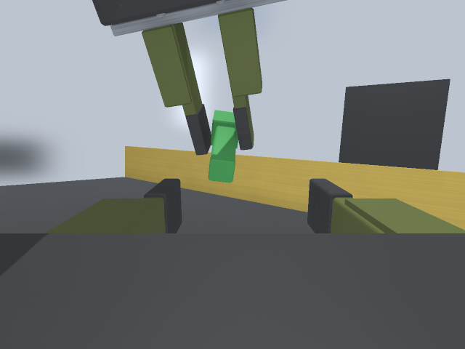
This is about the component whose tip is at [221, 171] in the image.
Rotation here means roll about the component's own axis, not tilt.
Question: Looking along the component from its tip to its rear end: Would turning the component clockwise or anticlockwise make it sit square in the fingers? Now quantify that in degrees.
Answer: 18 degrees anticlockwise
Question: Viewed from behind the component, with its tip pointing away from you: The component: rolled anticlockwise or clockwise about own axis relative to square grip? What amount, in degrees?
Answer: 18 degrees anticlockwise
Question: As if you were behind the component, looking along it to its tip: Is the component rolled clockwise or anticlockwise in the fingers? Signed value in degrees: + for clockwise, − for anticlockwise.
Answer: -18
